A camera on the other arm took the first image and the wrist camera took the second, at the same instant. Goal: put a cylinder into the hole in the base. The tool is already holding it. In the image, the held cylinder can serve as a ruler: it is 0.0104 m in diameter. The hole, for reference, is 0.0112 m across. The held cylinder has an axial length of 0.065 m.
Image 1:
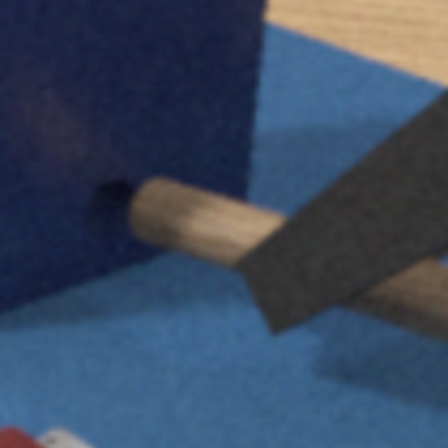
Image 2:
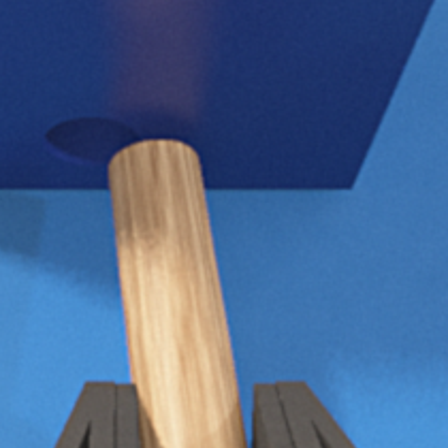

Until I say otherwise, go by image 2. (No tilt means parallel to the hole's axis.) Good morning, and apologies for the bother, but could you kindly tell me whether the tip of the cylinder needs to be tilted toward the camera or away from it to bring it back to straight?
Toward
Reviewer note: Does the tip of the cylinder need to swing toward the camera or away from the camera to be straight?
The tip needs to swing 6° toward the camera.
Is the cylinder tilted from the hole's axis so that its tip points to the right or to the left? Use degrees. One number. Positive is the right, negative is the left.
-6
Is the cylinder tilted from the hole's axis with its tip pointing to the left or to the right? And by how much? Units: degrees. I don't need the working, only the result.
6° left
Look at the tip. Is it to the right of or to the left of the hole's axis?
Right
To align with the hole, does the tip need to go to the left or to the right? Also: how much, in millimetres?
7.0 mm left
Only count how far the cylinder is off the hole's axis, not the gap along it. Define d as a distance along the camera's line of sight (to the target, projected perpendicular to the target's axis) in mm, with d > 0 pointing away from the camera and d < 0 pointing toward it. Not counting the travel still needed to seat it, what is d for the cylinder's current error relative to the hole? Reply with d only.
0.9
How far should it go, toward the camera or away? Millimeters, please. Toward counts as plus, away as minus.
+0.9 mm
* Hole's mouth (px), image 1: [108, 210]
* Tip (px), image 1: [152, 210]
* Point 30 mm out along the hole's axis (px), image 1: [238, 282]
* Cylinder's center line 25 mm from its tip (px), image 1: [273, 249]
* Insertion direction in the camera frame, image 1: [-0.58, -0.43, 0.69]
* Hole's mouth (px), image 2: [92, 142]
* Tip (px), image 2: [153, 166]
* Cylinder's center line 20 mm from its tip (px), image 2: [175, 326]
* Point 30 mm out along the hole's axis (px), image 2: [87, 401]
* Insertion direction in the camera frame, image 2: [0.00, -0.87, 0.50]
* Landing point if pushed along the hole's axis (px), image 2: [153, 146]
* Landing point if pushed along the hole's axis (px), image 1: [141, 204]
